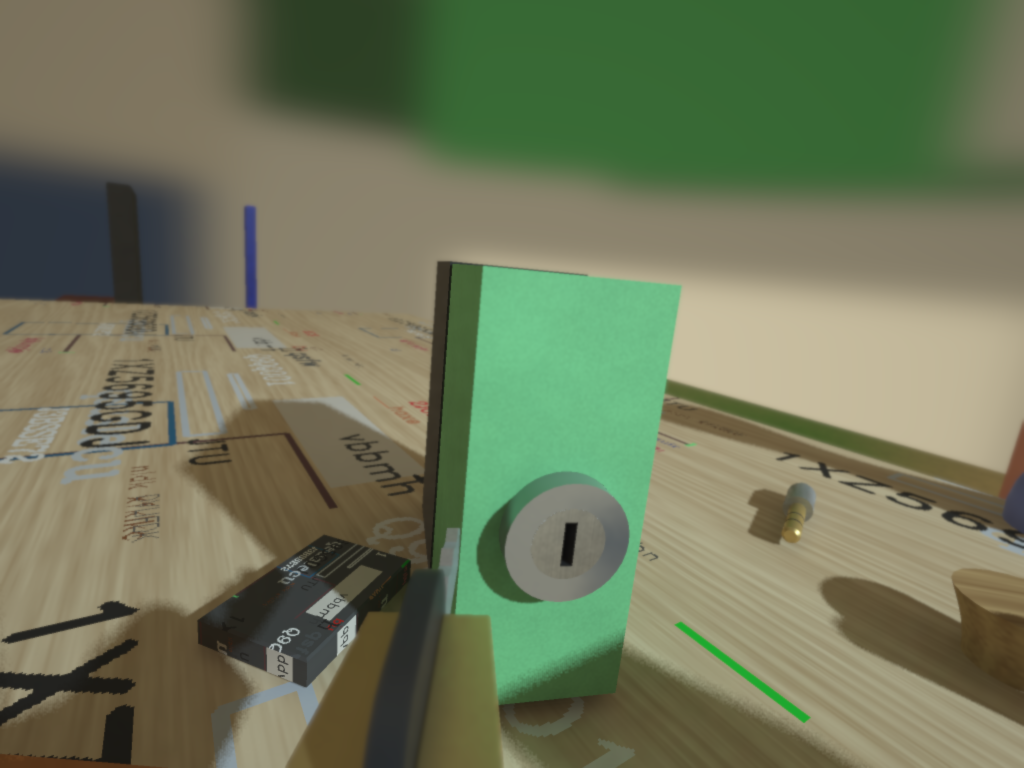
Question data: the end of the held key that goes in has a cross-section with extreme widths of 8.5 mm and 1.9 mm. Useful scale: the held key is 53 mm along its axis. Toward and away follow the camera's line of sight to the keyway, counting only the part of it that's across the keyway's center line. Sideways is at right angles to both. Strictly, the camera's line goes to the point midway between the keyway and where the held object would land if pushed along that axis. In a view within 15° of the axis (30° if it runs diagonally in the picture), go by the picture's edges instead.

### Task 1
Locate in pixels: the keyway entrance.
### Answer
[568, 544]
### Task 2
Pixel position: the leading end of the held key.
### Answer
[454, 534]
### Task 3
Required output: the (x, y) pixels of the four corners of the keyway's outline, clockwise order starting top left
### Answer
[565, 522], [578, 522], [572, 566], [559, 566]
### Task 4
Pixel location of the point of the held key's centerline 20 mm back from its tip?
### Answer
[439, 610]
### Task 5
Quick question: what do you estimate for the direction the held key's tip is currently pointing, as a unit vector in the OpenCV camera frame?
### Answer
[-0.01, -0.22, 0.97]
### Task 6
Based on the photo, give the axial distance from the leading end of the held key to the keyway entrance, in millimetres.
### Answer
1.4
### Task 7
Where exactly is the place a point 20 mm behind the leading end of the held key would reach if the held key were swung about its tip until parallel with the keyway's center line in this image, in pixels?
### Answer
[469, 610]
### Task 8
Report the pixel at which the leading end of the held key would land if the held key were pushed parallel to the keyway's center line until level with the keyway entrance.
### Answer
[453, 530]
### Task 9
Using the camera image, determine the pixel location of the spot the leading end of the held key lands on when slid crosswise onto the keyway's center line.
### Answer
[571, 548]
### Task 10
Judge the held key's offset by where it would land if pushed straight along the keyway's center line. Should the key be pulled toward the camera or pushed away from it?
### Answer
pushed
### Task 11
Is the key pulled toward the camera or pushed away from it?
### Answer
pulled
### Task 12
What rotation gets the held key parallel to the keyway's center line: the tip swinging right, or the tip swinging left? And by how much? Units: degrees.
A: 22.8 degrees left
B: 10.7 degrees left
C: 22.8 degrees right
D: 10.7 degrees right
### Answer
B
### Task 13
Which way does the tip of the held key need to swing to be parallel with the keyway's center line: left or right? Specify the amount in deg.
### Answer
10.7 degrees left
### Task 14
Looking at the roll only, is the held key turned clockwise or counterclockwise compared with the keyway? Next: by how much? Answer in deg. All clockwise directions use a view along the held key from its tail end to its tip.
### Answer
3.2 degrees counterclockwise
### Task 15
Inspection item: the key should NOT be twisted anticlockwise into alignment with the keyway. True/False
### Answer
True
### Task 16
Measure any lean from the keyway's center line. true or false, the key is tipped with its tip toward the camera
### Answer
false
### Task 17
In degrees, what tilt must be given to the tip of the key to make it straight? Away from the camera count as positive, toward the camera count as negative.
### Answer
-4.8°
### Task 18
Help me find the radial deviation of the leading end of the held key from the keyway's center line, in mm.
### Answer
22.0
